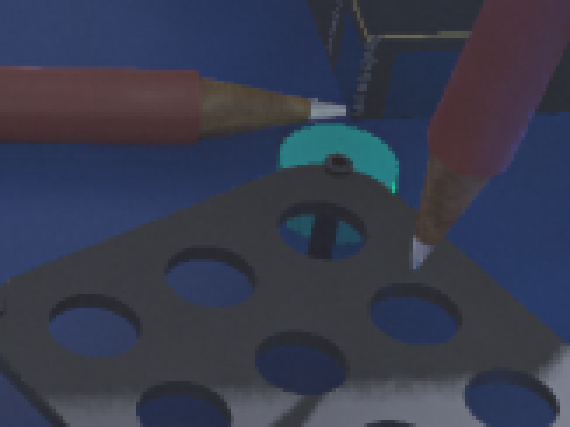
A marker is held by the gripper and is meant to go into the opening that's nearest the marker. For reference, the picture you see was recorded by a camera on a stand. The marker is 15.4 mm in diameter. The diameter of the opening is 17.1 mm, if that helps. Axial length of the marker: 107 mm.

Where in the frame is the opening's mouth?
(414, 313)
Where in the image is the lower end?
(413, 265)
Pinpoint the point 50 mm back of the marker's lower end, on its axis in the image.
(504, 68)
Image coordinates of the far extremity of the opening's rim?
(421, 284)
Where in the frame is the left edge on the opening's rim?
(368, 303)
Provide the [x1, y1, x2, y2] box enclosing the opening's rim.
[368, 282, 461, 345]
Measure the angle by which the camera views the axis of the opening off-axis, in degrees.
49°
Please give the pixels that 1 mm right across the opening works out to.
5.5
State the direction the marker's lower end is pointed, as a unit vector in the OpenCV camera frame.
[-0.18, 0.66, 0.73]
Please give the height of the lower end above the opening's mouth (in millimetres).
11.0 mm
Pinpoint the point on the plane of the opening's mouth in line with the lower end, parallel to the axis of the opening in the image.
(403, 310)
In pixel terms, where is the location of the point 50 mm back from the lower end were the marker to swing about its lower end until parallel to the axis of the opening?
(464, 48)
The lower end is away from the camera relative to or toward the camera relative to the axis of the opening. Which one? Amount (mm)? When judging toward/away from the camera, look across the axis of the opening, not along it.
away, 0.2 mm
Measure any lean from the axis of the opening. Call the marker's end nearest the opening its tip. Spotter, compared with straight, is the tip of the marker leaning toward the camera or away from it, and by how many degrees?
Away from the camera, 3°
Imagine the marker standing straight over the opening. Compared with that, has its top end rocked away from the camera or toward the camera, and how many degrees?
Toward the camera, 3 degrees.
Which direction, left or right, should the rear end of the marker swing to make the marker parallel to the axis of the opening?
left
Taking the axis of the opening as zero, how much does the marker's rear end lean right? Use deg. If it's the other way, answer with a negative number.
8
